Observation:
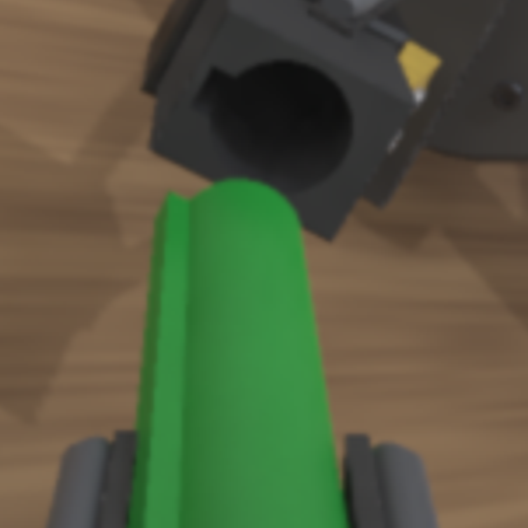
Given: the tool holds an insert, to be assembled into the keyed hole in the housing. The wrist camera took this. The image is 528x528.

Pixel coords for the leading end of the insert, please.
(237, 239)
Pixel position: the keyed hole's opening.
(281, 127)
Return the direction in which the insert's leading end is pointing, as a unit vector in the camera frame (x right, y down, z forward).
[0.06, -0.29, 0.95]
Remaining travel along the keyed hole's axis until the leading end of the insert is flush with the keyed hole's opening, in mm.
5 mm
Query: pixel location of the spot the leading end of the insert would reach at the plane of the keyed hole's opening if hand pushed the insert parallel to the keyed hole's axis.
(237, 217)
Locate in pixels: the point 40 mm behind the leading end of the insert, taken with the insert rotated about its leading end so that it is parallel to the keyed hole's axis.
(242, 474)
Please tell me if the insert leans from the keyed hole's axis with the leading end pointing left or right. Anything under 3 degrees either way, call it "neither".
neither
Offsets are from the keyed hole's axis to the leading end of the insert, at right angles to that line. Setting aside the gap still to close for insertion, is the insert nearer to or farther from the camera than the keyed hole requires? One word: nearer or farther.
farther
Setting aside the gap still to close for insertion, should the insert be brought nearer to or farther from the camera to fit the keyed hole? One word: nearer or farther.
nearer
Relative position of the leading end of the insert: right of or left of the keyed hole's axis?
left
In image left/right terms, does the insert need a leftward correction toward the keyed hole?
No
